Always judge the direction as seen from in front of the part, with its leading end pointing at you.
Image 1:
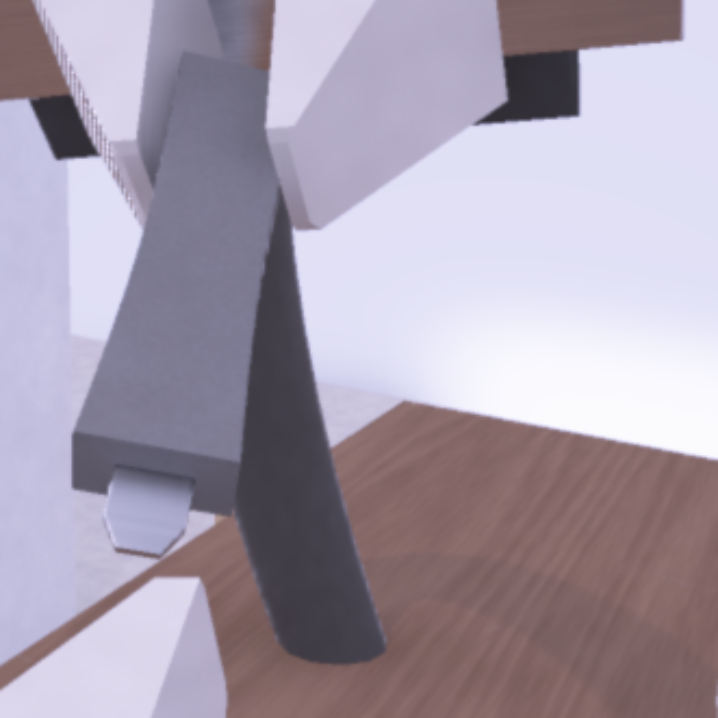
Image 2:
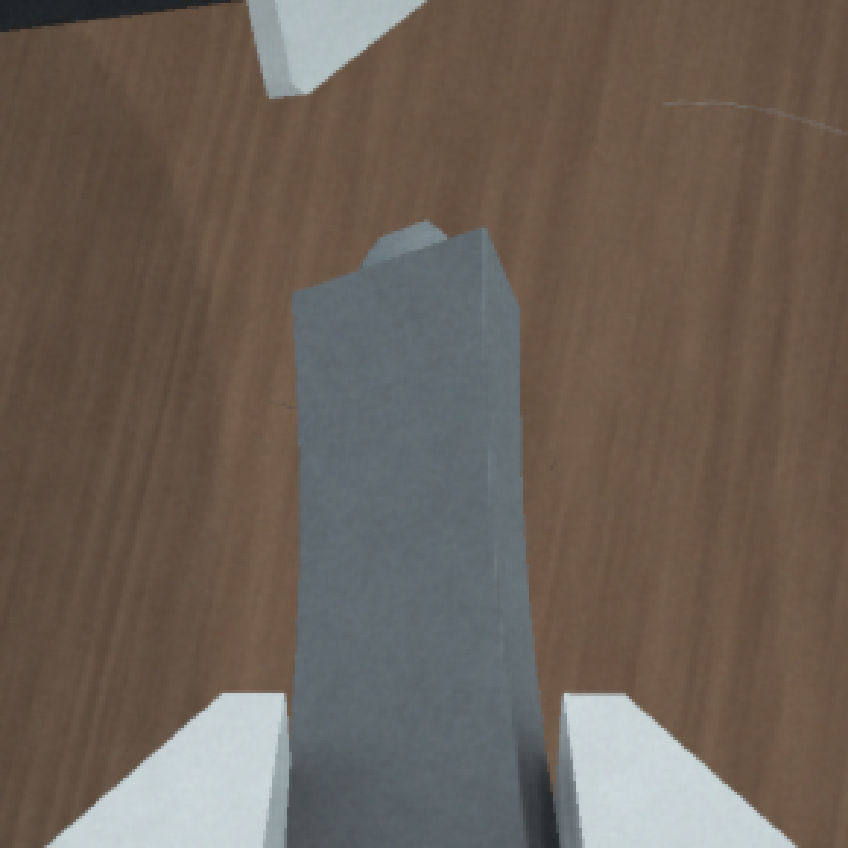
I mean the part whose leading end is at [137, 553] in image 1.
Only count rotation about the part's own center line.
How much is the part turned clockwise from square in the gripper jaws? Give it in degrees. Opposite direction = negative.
+21

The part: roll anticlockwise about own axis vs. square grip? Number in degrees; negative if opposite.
-21
